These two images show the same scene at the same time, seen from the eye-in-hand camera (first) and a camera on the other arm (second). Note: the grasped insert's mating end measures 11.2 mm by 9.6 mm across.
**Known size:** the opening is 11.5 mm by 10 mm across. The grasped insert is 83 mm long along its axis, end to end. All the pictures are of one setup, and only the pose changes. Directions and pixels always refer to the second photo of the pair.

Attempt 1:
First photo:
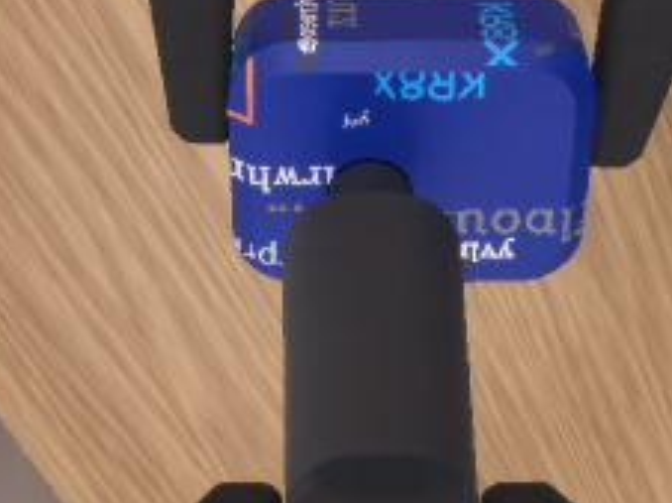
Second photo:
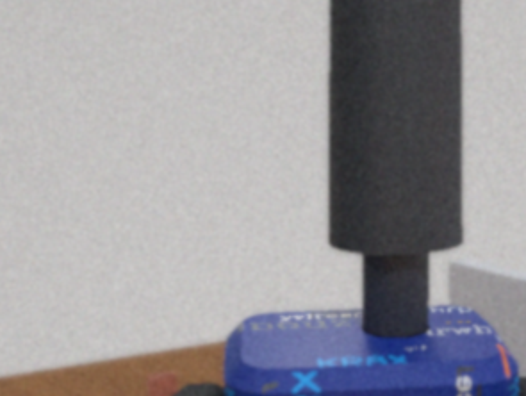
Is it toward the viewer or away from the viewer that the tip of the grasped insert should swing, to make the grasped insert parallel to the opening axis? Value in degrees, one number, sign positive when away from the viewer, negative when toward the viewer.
0.0

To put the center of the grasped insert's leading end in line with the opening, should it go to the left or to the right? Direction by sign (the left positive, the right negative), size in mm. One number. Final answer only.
0

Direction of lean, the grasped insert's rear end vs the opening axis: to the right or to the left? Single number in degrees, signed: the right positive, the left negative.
0.0

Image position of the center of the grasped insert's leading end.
(395, 326)

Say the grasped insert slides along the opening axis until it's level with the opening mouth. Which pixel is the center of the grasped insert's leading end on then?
(395, 327)

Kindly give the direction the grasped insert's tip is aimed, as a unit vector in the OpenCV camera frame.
[0.02, 0.94, 0.33]

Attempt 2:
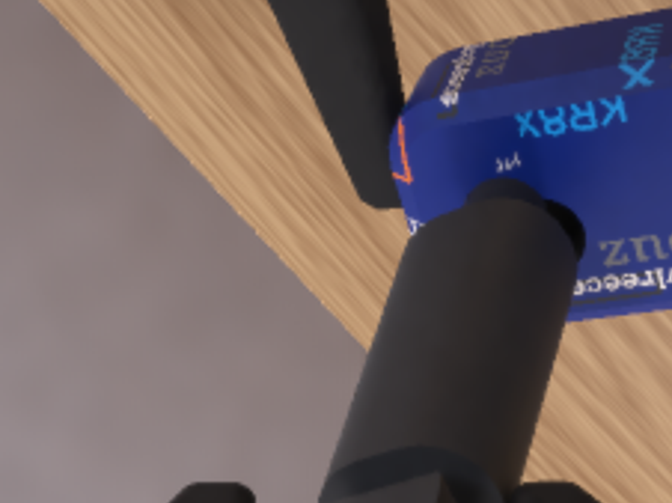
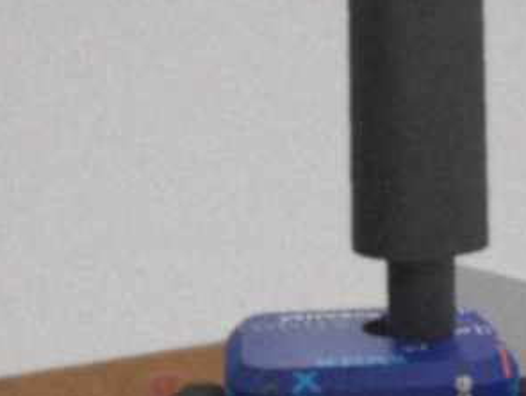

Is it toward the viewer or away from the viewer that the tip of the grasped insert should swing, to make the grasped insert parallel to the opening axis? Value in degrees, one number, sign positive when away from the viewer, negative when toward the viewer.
-0.1

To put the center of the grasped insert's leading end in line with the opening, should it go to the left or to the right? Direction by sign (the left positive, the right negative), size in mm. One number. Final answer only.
4

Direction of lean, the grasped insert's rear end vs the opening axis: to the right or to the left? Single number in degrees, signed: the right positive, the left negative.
-1.4

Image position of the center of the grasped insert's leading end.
(421, 332)

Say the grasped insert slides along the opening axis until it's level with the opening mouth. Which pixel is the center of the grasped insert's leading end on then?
(421, 334)

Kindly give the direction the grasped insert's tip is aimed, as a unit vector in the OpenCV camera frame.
[0.04, 0.94, 0.33]

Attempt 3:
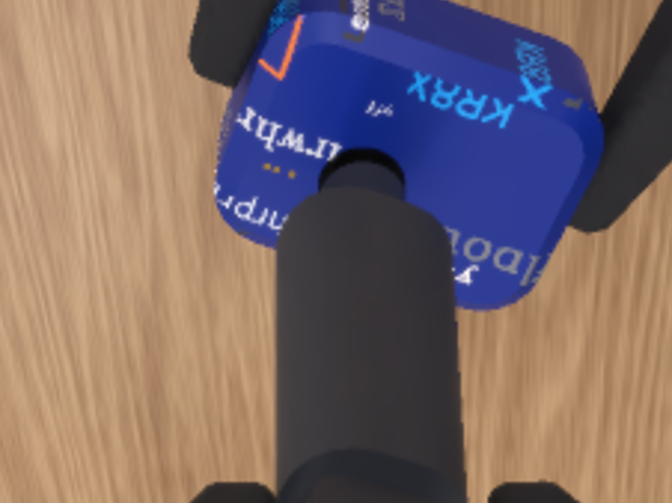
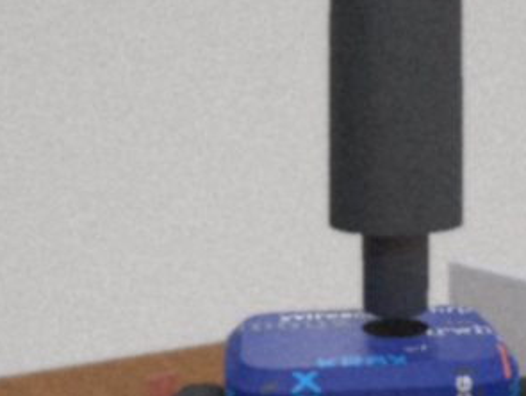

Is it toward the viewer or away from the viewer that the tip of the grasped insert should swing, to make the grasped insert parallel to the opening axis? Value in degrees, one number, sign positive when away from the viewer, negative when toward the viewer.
0.0

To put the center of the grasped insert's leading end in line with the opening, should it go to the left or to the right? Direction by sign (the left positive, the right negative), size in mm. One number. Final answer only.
0

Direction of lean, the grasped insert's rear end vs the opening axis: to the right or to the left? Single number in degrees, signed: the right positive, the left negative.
0.1

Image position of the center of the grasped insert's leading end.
(395, 309)

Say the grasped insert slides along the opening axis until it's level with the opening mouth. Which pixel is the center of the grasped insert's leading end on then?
(395, 327)

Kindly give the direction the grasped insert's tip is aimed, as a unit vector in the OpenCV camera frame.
[0.01, 0.94, 0.33]
